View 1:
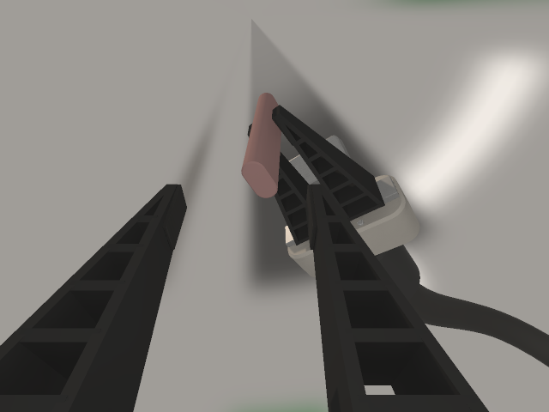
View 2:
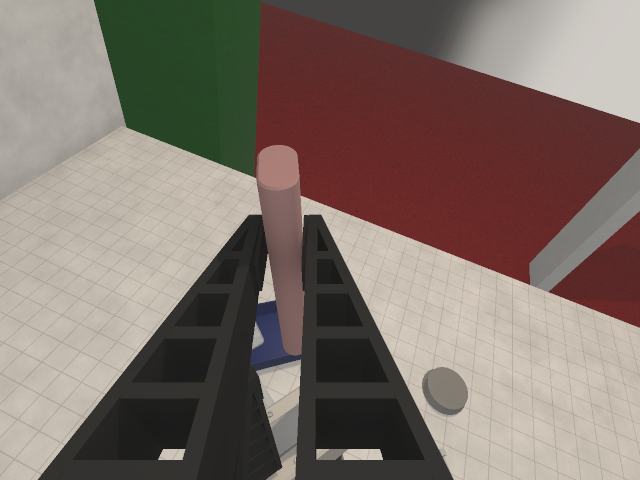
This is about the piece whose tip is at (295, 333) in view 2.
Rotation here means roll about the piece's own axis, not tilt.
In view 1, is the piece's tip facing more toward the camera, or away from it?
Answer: toward
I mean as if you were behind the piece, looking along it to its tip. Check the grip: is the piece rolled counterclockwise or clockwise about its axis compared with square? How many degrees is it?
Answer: counterclockwise, 6 degrees
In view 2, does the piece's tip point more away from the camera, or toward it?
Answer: away
